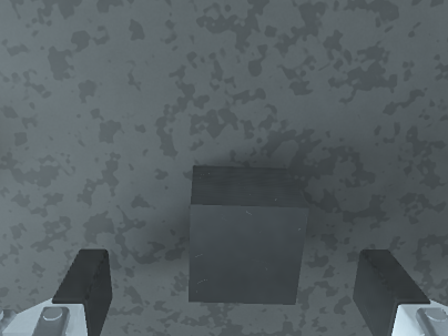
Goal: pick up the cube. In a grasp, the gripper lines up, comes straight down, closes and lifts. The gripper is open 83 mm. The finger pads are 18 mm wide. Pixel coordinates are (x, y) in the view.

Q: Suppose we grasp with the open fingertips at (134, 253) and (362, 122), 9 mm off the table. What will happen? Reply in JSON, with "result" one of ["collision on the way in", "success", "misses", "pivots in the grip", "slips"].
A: {"result": "success"}
